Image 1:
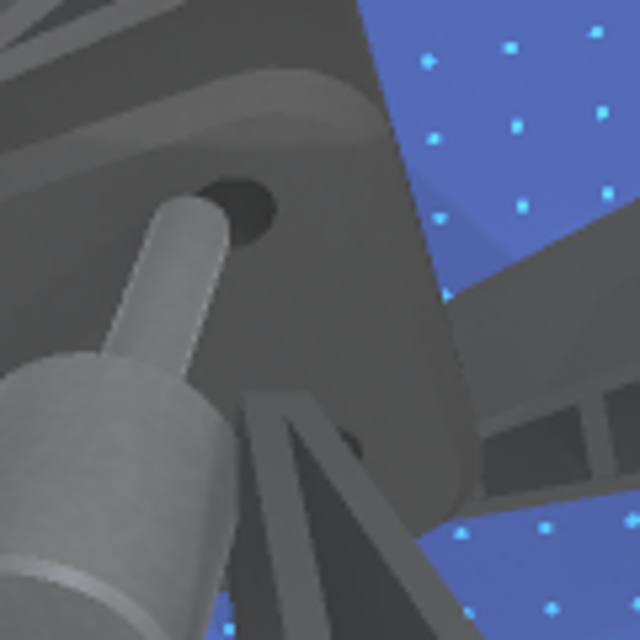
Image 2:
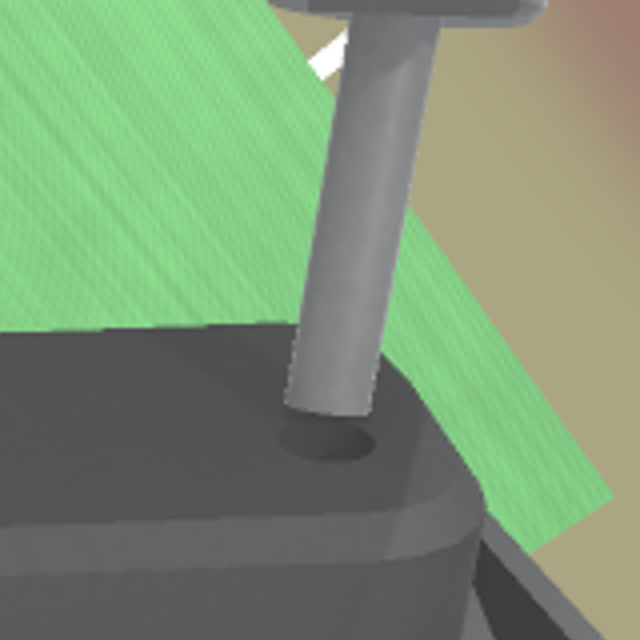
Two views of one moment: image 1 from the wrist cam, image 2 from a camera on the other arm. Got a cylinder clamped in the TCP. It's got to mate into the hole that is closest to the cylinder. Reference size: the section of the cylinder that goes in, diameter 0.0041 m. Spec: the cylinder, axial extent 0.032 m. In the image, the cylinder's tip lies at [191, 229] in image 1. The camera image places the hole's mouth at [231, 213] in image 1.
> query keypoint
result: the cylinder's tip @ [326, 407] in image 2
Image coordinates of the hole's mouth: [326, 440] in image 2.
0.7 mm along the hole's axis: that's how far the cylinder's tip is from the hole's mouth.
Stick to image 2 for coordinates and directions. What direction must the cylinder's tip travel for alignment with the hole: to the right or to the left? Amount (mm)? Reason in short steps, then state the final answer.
Tip at [326, 407], hole at [326, 440]
Gap along the axis ≈ 0.7 mm
Pushed straight in, it lands at [324, 421]
Its miss has a component of 4.0 px to the left
Scale that way ≈ 21.05 px/mm
Offset = 4.0 / 21.05 = 0.2 mm
=> Right, 0.2 mm
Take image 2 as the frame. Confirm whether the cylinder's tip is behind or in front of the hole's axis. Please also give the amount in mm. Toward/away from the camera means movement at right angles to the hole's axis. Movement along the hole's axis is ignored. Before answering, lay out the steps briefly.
Image 2: tip at [326, 407], hole at [326, 440]
Image 1: tip at [191, 229], hole at [231, 213]
Let g be the gap along the axis, d the offset away from image 2's camera, and s the offset to the right in image 2
s ≈ -0.2 mm
In image 2 it looks 1.6 mm out along the axis: 0.9 g + 0.44 d = 1.6
In image 1 it looks -2.2 mm across the axis (right is positive): -0.99 d + 0.12 s = -2.2
Solving: g = 0.7 mm, d = 2.2 mm
=> Behind, 2.2 mm
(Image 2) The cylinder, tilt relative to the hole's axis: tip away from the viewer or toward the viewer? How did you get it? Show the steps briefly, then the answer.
If it were straight, the cylinder would be seen about 65° from end-on
It's seen about 81° from end-on
Its rear end leans 81 - 65 = 16° away from the viewer, so its tip points toward the viewer
=> Toward
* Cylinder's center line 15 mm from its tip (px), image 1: [126, 412]
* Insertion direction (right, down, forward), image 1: [0.02, -0.74, 0.67]
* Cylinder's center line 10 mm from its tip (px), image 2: [363, 198]
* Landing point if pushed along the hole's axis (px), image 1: [190, 220]
